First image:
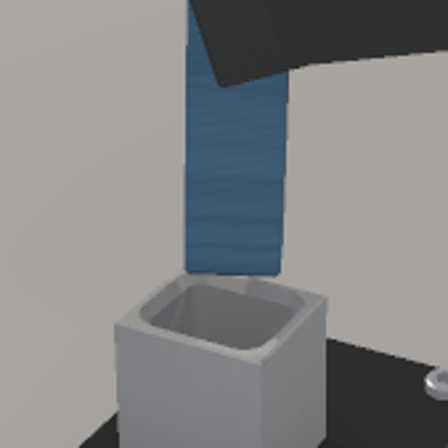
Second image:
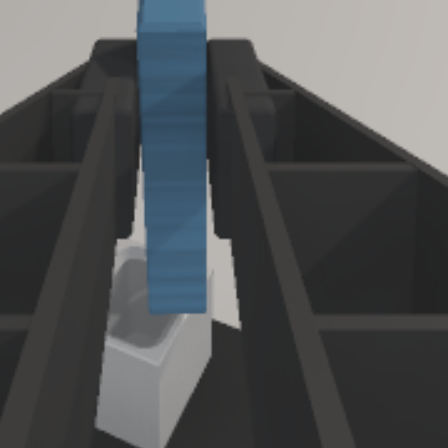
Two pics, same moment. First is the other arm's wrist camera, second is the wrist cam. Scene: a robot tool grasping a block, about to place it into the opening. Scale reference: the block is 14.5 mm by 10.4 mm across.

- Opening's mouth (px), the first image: (222, 307)
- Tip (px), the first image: (234, 261)
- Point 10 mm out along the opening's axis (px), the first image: (221, 247)
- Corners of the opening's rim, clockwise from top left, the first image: (142, 316), (194, 272), (300, 299), (252, 346)
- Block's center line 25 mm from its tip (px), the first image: (238, 111)
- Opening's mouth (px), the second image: (139, 294)
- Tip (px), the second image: (177, 285)
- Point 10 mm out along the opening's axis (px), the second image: (138, 255)
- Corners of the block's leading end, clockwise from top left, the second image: (154, 258), (200, 257), (202, 313), (152, 314)
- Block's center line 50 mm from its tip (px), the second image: (172, 66)
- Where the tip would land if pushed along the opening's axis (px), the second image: (177, 299)
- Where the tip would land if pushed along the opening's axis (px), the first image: (234, 283)
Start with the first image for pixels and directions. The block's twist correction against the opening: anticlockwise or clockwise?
The twist correction is clockwise.
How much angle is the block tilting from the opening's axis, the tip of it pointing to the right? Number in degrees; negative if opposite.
-2
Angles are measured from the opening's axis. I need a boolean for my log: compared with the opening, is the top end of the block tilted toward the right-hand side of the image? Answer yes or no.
yes
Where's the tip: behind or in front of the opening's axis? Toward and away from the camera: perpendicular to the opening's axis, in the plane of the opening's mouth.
Behind
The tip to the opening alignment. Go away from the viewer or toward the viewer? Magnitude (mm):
Toward, 7 mm
